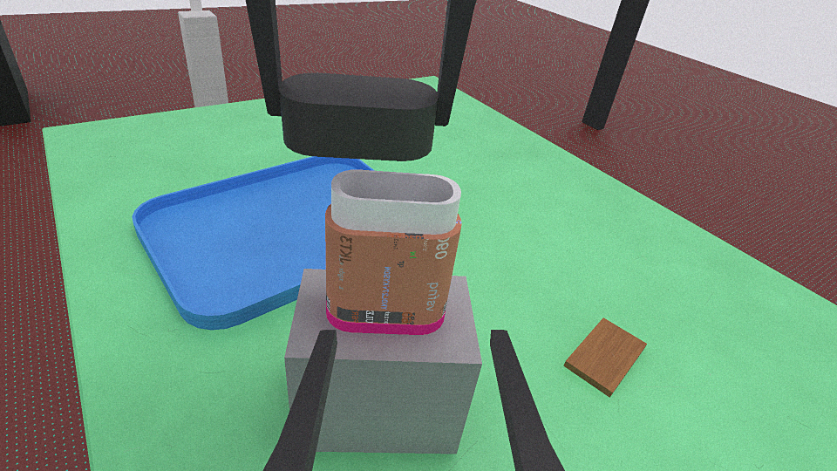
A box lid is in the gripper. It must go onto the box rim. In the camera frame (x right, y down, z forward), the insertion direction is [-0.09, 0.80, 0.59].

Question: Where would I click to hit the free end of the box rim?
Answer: (396, 186)

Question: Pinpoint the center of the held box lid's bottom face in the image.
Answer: (359, 140)

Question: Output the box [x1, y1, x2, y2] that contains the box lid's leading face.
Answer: [283, 122, 432, 161]

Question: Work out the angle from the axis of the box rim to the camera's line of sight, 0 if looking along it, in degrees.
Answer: 58.7°

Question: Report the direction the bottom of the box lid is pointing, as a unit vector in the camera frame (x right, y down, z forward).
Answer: [-0.08, 0.78, 0.62]

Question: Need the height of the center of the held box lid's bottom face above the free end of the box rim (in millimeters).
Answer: 17.2 mm

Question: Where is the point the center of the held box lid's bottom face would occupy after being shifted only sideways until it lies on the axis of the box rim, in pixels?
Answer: (399, 151)

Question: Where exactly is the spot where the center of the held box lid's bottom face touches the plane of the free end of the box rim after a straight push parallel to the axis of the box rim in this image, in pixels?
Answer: (358, 175)

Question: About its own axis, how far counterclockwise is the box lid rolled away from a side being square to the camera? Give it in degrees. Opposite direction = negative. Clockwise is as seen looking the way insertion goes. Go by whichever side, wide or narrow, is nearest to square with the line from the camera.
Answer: -2.7

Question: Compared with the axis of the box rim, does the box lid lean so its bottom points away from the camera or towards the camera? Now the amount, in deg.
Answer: away, 1.9°

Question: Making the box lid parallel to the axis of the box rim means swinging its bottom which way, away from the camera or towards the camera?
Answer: towards

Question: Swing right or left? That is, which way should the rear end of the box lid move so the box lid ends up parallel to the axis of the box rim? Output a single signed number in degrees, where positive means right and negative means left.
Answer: 0.8

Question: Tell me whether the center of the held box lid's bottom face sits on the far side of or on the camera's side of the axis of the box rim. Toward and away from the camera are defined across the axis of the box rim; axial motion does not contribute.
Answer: far side

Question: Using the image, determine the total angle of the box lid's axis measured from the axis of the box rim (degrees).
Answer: 2.1°
